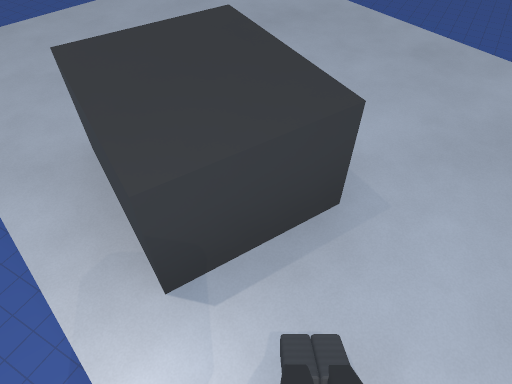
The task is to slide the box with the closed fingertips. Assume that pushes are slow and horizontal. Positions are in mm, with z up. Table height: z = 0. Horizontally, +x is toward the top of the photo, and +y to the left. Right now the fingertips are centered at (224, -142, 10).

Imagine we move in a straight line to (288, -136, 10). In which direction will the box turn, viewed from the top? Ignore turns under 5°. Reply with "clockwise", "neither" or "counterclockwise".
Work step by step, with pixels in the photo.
The push goes from (309, 344) to (281, 191).
In the photo, it goes mostly up.
The center of mass is at (201, 129). Projected to the push's height, it's at (205, 159).
The push's line passes right of the center of mass.
Pushing up, right of the center of mass, turns it counterclockwise.
Answer: counterclockwise

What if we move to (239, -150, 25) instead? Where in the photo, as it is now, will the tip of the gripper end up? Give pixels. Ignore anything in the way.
(335, 277)
